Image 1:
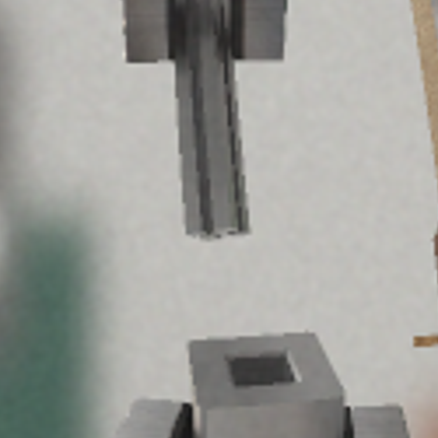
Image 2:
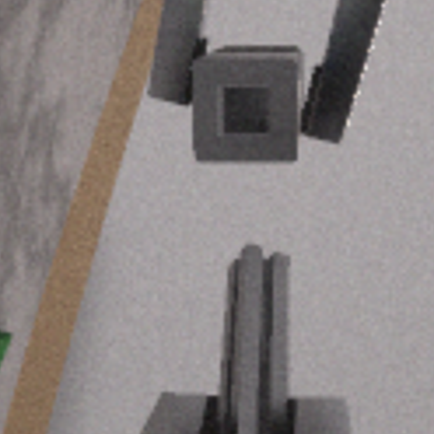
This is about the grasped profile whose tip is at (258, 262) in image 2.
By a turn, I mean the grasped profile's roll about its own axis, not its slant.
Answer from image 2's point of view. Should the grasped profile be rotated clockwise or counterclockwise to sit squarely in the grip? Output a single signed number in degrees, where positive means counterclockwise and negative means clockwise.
29
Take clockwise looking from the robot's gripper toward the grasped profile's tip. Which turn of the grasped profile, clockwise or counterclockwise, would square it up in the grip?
Counterclockwise
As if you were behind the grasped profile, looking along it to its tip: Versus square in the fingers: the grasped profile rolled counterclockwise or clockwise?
Clockwise
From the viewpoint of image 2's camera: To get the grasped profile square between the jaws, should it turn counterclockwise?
Yes
